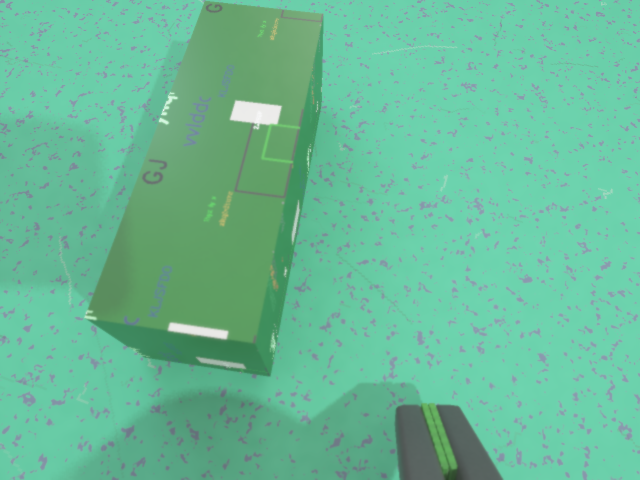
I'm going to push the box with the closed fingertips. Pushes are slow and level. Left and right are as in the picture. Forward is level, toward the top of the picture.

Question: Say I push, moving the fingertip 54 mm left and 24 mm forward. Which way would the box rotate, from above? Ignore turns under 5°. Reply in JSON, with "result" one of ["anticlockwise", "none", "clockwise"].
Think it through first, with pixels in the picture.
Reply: The push goes from (426, 413) to (214, 318).
In the picture, it goes mostly left.
The center of mass is at (236, 180). Projected to the push's height, it's at (239, 193).
The push's line passes below the center of mass.
Pushing left, below the center of mass, turns it clockwise.
Answer: {"result": "clockwise"}

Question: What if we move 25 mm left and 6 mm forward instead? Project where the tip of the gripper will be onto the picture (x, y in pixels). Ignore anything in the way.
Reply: (322, 389)
